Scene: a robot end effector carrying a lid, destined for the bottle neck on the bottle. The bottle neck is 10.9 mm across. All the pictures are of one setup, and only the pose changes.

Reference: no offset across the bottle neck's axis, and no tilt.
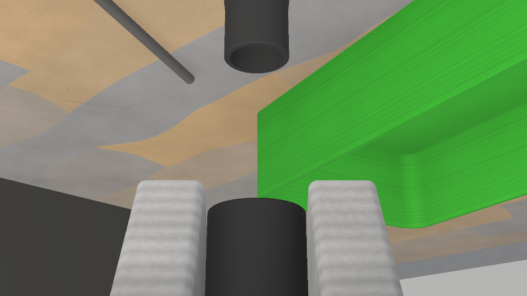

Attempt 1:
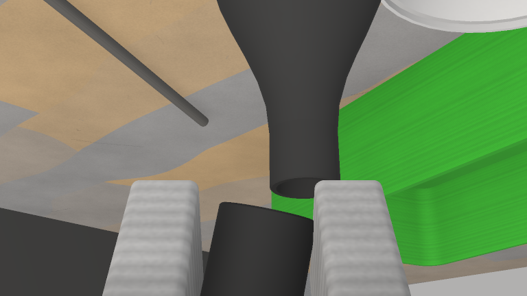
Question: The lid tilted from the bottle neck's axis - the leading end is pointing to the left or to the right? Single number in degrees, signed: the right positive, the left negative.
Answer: 12
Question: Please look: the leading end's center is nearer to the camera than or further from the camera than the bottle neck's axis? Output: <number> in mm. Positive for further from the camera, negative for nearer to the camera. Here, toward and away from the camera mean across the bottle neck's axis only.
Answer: -1.1

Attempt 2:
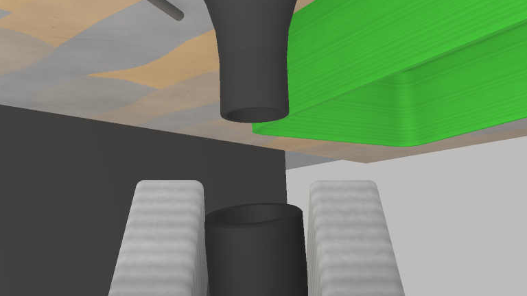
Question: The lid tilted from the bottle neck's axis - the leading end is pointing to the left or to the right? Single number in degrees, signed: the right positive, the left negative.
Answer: -3
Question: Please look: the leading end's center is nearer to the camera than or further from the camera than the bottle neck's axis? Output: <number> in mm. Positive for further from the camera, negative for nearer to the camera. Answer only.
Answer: -2.8

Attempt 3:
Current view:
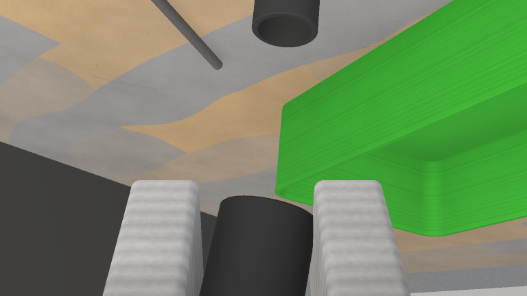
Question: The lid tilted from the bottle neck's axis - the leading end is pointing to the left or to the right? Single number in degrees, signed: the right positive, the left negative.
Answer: 6
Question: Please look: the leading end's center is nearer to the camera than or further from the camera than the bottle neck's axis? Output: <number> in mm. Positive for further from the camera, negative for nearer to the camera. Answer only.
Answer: 3.6

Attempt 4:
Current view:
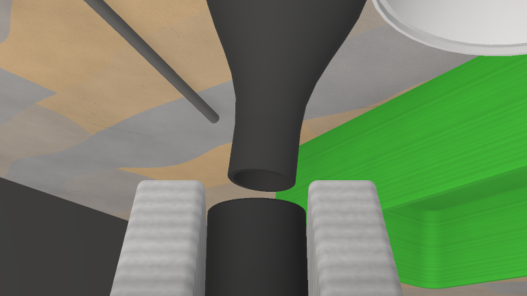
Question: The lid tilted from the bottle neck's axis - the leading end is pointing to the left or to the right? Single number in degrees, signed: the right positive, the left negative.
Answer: -7
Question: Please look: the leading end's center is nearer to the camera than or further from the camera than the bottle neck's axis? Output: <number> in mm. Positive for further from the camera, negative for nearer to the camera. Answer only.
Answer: -3.3

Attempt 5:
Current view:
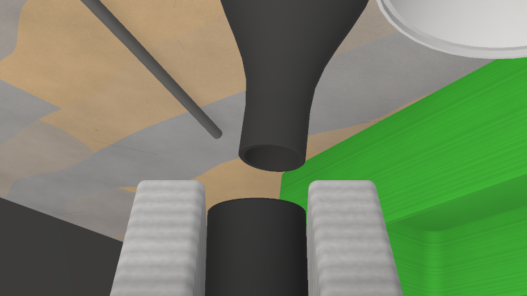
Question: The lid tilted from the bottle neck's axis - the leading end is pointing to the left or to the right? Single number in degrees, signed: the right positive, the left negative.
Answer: -7
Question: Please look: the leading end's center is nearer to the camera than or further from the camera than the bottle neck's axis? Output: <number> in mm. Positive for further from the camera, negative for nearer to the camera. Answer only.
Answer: -2.7

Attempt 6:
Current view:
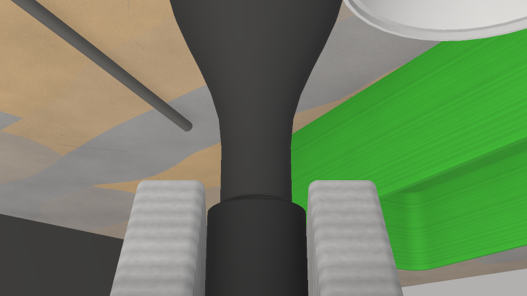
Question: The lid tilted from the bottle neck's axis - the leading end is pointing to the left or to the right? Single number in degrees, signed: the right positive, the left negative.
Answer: 0
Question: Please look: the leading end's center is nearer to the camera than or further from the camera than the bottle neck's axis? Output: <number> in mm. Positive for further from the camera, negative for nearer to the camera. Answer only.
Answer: 0.0

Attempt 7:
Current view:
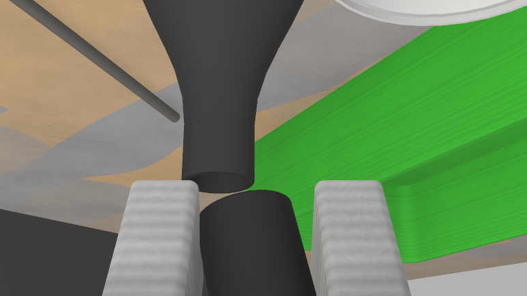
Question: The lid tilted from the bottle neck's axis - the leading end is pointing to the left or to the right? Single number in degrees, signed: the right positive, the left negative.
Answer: -12
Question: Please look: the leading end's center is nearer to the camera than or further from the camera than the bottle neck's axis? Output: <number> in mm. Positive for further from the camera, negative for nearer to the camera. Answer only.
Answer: 3.1
